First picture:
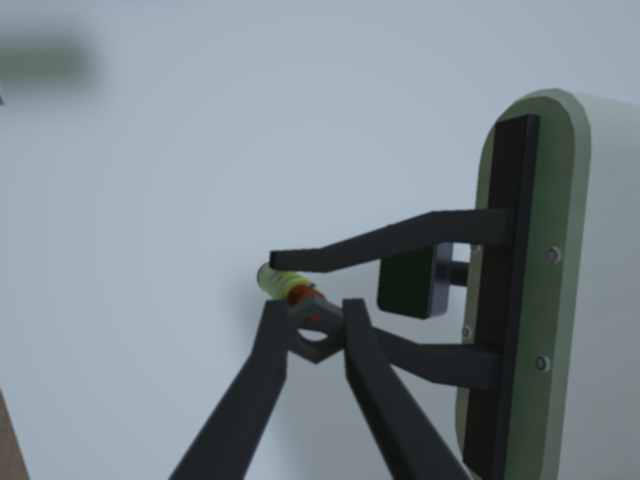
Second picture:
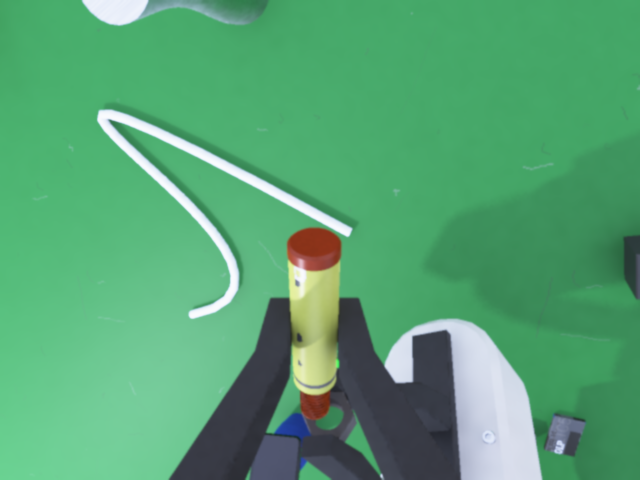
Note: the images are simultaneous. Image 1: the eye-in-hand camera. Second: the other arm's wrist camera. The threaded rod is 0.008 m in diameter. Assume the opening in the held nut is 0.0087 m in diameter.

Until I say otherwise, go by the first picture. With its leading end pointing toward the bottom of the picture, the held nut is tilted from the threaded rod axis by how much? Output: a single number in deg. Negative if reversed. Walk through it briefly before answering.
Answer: Leading end at (315, 323)
10 mm back along its center line: (315, 339)
If it were straight, that would be at (327, 333)
The difference has a component of 6.0 px toward the bottom of the picture
At about 4.53 px/mm, that's 6.0 / 4.53 = 1.3 mm
Its back end leans asin(1.3 / 10) = 7° that way, so its leading end points toward the top of the picture
Final answer: -7
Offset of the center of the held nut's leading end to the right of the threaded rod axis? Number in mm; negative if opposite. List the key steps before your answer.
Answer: Leading end at (315, 323), threaded rod at (313, 306)
Gap along the axis ≈ 2.7 mm
Pushed straight on, it lands at (312, 320)
Its miss has a component of 1.0 px left
Scale that way ≈ 3.98 px/mm
Offset = 1.0 / 3.98 = 0.3 mm
Final answer: -0.3
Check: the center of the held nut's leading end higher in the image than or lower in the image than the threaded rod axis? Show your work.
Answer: Leading end at (315, 323), threaded rod at (313, 306)
Gap along the axis ≈ 2.7 mm
Pushed straight on, it lands at (312, 320)
Its miss has a component of 13.9 px toward the bottom of the picture
Scale that way ≈ 4.07 px/mm
Offset = 13.9 / 4.07 = 3.4 mm
Final answer: lower
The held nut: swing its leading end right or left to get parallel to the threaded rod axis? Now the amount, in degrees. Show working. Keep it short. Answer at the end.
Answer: Leading end at (315, 323)
10 mm back along its center line: (315, 339)
If it were straight, that would be at (327, 333)
The difference has a component of 11.4 px left
At about 4.42 px/mm, that's 11.4 / 4.42 = 2.6 mm
Its back end leans asin(2.6 / 10) = 15° that way, so its leading end points right
Final answer: left, 15°
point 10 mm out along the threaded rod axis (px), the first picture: (324, 315)
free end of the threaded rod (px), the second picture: (315, 407)
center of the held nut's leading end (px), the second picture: (327, 413)
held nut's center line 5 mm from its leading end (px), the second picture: (330, 419)
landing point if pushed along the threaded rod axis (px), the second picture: (327, 407)
